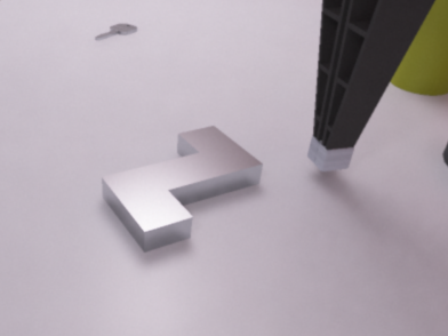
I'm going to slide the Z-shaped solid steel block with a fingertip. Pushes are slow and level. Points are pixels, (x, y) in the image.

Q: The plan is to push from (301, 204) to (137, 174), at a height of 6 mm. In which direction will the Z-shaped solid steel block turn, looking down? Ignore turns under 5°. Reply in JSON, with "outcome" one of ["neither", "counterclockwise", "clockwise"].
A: {"outcome": "counterclockwise"}
